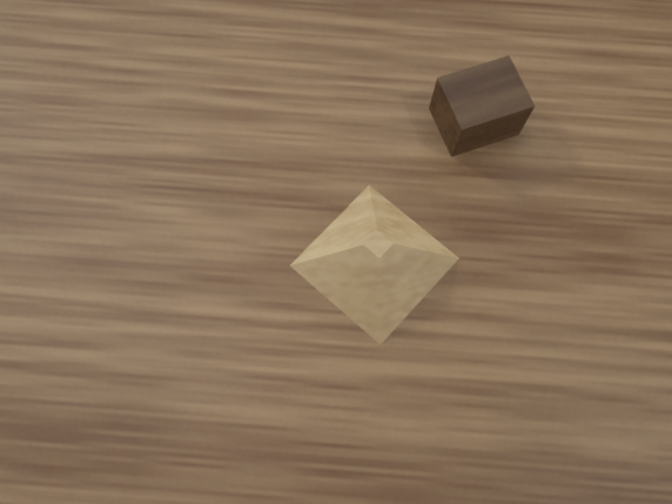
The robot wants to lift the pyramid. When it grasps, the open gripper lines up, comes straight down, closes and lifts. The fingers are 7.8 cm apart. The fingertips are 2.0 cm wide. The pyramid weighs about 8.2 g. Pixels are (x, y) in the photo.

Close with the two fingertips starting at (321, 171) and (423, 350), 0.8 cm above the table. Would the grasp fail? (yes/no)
yes
